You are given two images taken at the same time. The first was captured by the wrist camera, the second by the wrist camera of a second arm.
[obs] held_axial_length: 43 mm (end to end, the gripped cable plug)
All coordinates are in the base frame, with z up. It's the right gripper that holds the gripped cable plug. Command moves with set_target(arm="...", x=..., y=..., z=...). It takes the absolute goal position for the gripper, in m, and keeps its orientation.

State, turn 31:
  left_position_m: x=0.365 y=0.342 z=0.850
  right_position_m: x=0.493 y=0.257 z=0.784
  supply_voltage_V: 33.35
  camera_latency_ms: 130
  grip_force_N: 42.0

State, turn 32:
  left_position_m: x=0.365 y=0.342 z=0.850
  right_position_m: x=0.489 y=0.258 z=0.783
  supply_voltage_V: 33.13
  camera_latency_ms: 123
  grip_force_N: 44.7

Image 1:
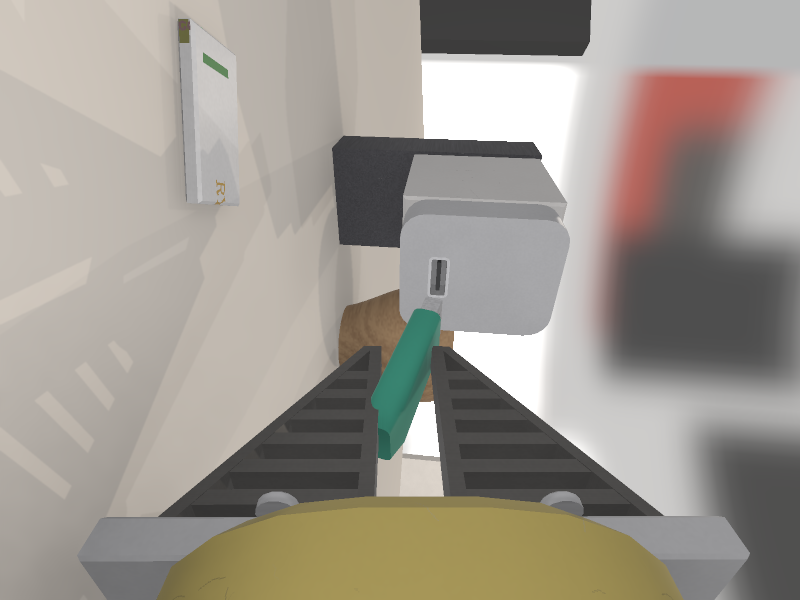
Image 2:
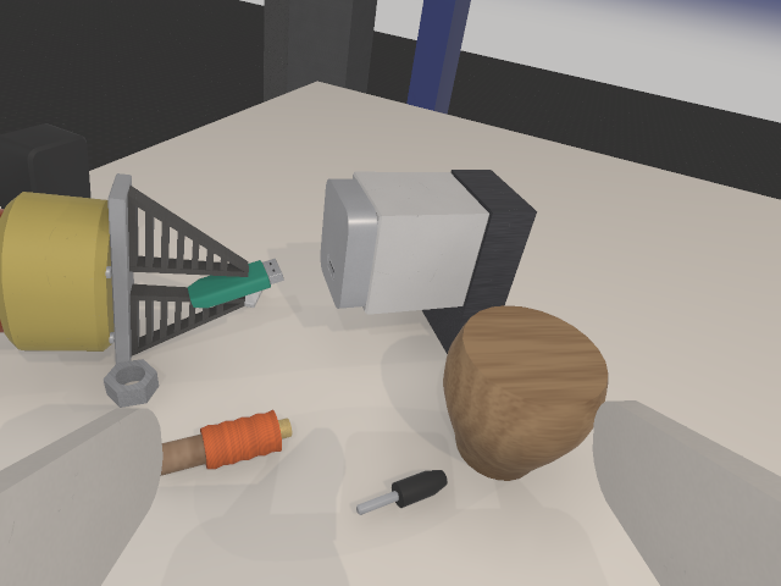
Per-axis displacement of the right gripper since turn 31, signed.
x=-0.004 y=0.001 z=-0.001
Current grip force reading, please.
44.7 N
